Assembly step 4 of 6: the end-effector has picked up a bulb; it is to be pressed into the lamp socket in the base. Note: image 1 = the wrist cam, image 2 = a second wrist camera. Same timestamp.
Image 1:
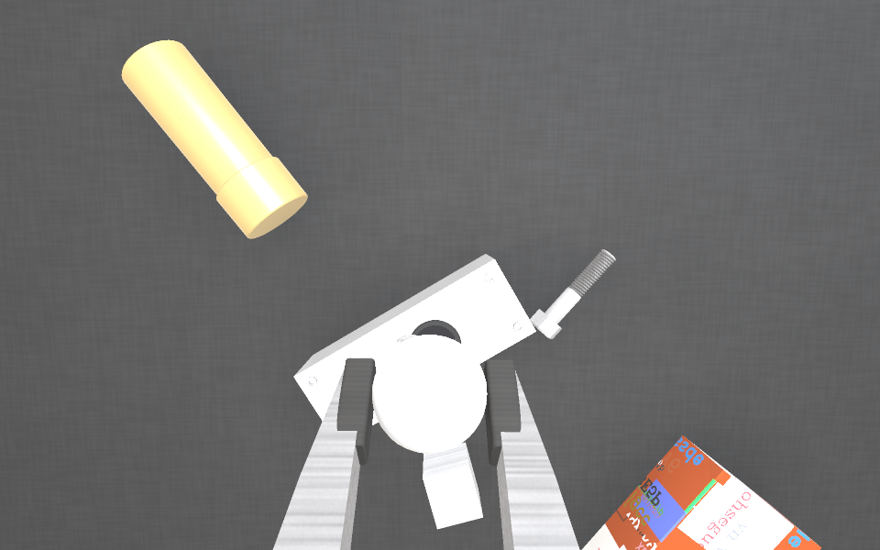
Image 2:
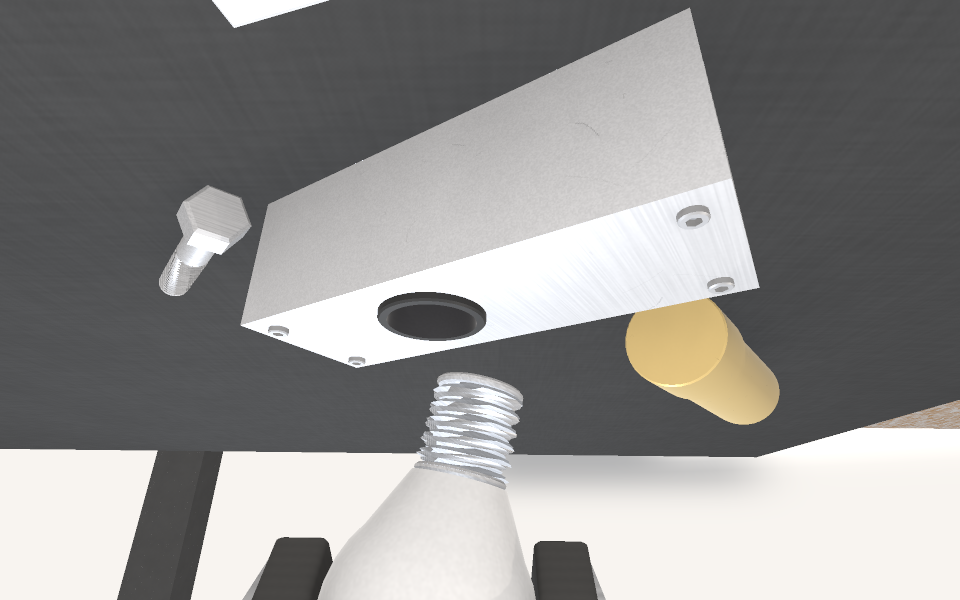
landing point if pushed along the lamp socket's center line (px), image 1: [411, 346]
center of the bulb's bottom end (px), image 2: [480, 386]
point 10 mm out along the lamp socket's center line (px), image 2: [429, 371]
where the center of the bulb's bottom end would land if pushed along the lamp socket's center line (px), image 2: [481, 323]
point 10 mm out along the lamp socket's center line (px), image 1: [435, 353]

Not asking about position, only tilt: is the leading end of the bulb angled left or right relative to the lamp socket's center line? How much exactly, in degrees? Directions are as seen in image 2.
right, 12°
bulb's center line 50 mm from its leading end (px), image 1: [438, 409]
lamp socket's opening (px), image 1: [435, 346]
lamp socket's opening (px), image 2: [432, 322]
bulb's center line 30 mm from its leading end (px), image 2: [439, 563]

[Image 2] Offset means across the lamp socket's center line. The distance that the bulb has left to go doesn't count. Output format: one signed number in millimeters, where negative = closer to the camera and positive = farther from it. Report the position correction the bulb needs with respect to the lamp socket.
0.6

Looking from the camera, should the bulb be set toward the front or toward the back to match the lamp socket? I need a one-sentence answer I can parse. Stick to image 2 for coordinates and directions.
It should be set toward the back.
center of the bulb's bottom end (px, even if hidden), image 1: [409, 355]
